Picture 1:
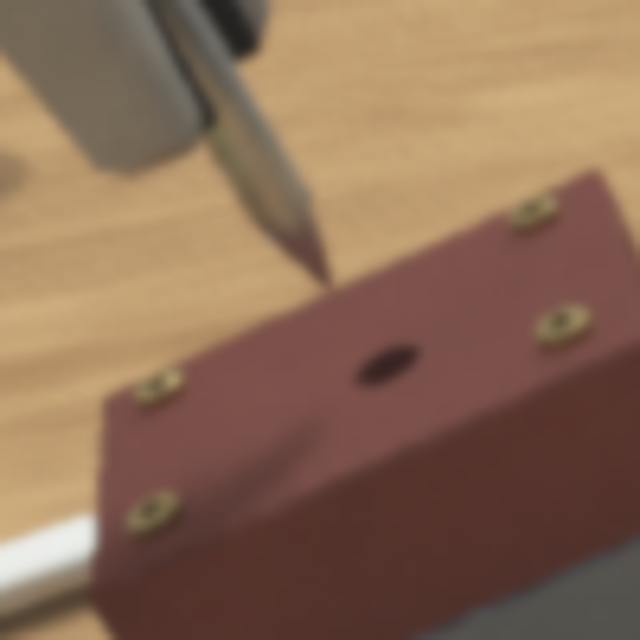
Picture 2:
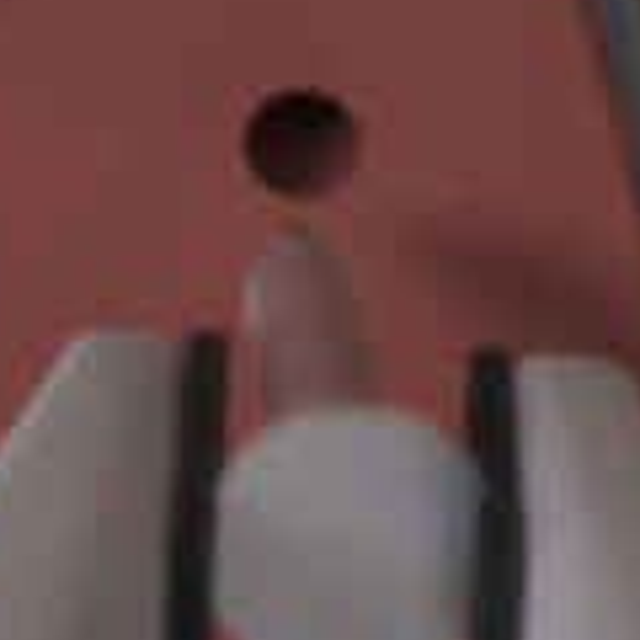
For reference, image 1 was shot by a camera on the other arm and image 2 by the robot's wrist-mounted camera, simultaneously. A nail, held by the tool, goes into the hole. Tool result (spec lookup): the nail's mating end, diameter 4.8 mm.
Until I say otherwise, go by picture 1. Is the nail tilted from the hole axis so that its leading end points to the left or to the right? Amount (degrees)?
3° right

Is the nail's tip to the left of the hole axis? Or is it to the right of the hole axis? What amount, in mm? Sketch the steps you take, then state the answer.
Leading end at (330, 287), hole at (386, 366)
Gap along the axis ≈ 6.8 mm
Pushed straight in, it lands at (373, 367)
Its miss has a component of 12.1 px to the left
Scale that way ≈ 14.34 px/mm
Offset = 12.1 / 14.34 = 0.8 mm
=> 0.8 mm left

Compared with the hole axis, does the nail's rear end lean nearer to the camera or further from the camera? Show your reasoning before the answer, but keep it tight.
If it were straight, the nail would be seen about 68° from end-on
It's seen about 64° from end-on
Its rear end leans 68 - 64 = 4° nearer to the camera, so its leading end points further from the camera
=> Nearer

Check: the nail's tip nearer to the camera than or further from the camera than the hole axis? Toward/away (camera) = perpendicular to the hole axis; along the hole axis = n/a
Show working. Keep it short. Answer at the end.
Picture 1: leading end at (330, 287), hole at (386, 366)
Picture 2: leading end at (289, 227), hole at (302, 144)
Let g be the gap along the axis, d the offset away from picture 1's camera, and s the offset to the right in picture 1
s ≈ -0.8 mm
In picture 1 it looks 6.6 mm out along the axis: 0.92 g + 0.4 d = 6.6
In picture 2 it looks -0.4 mm across the axis (right is positive): -0.89 d - 0.46 s = -0.4
Solving: g = 6.8 mm, d = 0.9 mm
=> Further
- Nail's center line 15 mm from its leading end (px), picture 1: (225, 115)
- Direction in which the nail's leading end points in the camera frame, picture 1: [0.47, 0.78, 0.42]
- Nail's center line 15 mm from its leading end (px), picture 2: (317, 375)
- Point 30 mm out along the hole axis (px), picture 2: (289, 434)
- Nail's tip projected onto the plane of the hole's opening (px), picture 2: (292, 169)
